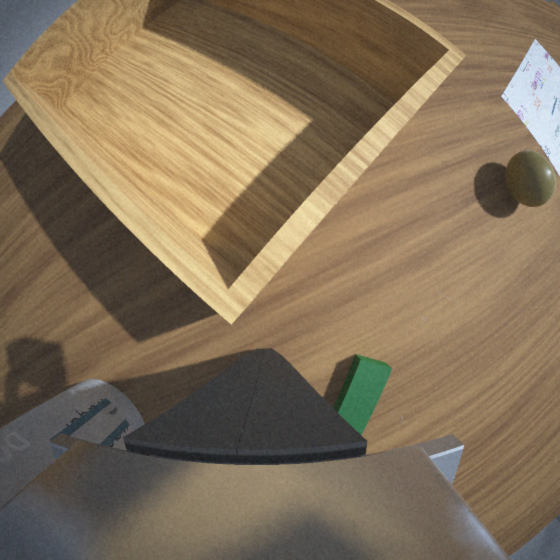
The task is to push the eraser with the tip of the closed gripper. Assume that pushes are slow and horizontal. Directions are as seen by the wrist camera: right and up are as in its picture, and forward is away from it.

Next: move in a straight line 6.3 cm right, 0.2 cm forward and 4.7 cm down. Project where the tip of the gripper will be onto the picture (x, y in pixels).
(370, 426)

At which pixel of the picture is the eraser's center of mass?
(357, 400)

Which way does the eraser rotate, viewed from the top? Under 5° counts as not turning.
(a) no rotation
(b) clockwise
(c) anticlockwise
c
